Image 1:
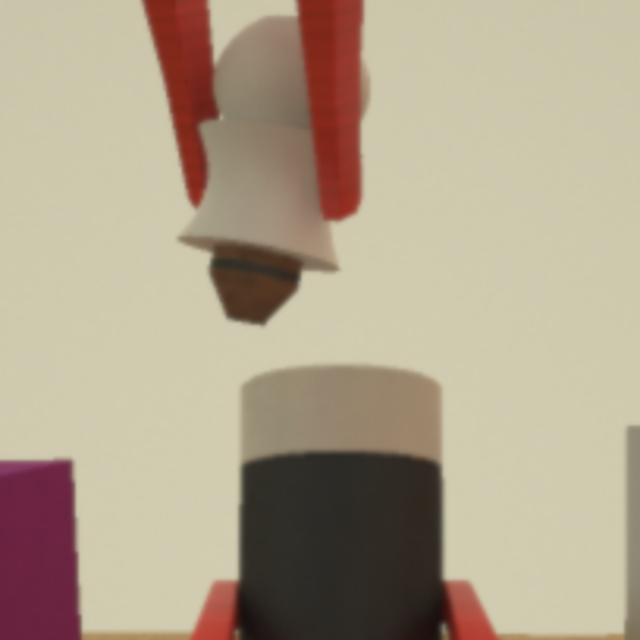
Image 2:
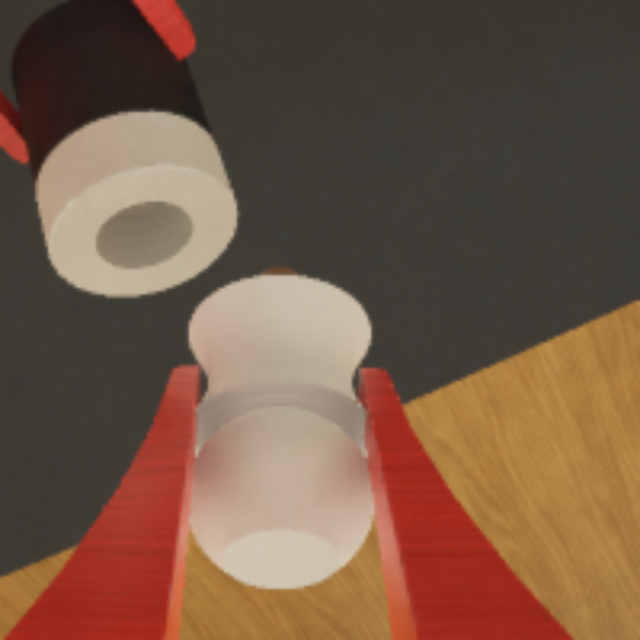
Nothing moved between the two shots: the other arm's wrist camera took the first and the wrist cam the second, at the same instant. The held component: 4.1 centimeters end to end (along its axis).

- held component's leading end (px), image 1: [245, 322]
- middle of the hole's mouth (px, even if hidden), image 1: [341, 387]
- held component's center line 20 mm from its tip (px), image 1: [273, 177]
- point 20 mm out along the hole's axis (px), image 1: [340, 236]
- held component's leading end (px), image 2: [279, 280]
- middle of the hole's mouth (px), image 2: [144, 236]
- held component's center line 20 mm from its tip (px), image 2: [280, 406]
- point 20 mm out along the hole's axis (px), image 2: [178, 358]
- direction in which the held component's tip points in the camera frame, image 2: [0.01, -0.78, 0.63]
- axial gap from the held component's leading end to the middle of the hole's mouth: 11 mm
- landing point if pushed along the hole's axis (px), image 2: [257, 217]
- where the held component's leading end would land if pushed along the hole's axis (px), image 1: [244, 402]
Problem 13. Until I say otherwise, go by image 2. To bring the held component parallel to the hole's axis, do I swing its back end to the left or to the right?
right
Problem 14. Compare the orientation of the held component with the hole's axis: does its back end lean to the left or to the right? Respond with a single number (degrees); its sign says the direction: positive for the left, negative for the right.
14
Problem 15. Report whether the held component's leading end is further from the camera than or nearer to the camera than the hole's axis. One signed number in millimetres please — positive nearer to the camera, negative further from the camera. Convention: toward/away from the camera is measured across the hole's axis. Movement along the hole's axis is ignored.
-3
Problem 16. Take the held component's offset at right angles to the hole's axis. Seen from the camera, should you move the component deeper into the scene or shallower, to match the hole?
Shallower
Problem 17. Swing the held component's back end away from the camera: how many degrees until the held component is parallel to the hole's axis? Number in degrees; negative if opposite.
7
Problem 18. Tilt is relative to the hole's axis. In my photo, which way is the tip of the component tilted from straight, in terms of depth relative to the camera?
Away from the camera
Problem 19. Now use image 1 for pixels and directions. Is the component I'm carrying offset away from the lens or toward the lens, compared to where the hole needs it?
It's offset away from the lens.
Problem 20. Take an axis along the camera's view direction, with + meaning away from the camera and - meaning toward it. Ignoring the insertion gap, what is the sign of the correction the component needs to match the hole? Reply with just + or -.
-
